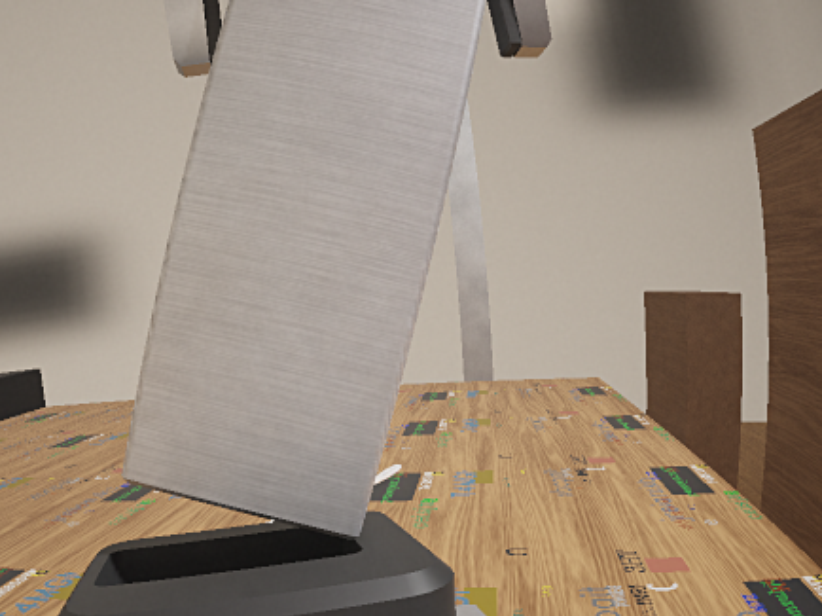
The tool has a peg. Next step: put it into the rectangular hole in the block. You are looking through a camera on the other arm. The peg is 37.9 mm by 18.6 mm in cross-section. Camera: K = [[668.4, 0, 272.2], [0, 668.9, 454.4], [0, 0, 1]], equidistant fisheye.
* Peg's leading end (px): (244, 496)
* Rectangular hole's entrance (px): (226, 552)
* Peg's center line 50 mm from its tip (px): (315, 192)
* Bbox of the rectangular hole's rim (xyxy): [91, 521, 365, 587]
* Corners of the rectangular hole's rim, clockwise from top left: (111, 551), (339, 521), (365, 552), (91, 587)
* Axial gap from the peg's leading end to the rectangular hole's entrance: 7 mm
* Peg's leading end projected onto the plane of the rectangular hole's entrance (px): (250, 538)
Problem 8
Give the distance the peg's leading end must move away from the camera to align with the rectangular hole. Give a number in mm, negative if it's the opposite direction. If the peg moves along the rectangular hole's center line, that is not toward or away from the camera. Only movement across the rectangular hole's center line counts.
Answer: -7
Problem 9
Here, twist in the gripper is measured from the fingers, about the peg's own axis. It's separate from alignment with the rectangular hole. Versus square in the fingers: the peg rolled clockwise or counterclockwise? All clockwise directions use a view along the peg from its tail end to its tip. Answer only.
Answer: Clockwise
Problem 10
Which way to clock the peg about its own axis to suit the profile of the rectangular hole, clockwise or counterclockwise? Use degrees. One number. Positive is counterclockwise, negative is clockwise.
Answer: +10.9
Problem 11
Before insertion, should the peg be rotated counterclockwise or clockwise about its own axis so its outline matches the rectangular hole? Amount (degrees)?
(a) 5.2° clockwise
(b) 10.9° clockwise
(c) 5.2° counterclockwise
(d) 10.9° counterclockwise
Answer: d
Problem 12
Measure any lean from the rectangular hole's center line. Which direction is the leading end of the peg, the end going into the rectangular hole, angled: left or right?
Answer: left
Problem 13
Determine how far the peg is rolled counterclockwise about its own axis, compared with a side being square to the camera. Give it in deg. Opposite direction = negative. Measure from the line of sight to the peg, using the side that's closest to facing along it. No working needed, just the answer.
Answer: -4.4
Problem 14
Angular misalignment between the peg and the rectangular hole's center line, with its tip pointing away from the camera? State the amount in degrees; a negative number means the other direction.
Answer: +7.9
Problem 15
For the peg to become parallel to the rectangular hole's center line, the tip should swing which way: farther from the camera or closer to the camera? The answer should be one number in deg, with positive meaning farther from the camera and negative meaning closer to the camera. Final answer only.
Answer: -7.9
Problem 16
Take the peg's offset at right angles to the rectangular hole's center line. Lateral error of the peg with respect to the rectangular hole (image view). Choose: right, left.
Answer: Right
